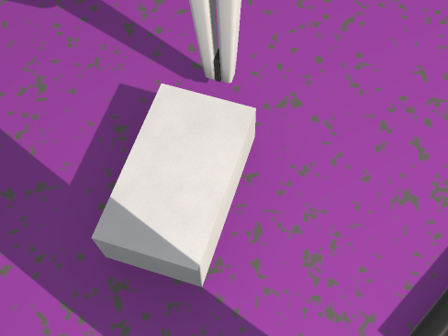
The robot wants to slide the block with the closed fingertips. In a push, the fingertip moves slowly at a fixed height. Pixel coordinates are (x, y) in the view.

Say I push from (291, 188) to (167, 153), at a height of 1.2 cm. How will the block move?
It slides, and turns counterclockwise by about 40° (seen from above).
